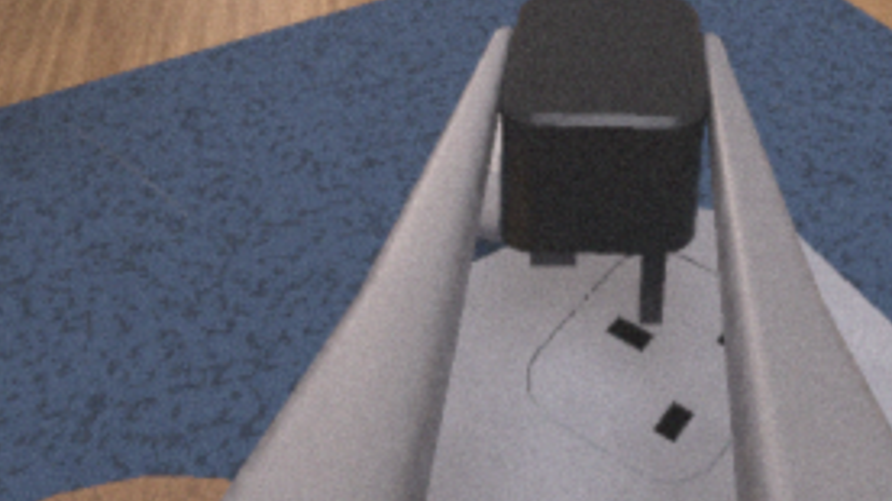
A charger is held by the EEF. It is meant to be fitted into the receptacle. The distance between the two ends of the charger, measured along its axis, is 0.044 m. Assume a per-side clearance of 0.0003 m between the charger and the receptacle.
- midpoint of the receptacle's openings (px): (662, 352)
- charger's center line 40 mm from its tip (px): (606, 66)
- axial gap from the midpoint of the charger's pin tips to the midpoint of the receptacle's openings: 24.1 mm
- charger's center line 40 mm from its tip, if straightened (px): (605, 64)
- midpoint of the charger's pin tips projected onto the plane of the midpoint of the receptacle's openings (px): (591, 370)

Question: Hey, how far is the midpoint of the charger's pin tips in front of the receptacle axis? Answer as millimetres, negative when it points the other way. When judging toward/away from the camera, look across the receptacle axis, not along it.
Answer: 4.3

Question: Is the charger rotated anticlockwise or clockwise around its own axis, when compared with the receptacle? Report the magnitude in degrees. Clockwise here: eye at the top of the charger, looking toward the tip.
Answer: anticlockwise, 34°

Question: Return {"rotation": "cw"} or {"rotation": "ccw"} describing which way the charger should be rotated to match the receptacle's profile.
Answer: {"rotation": "cw"}
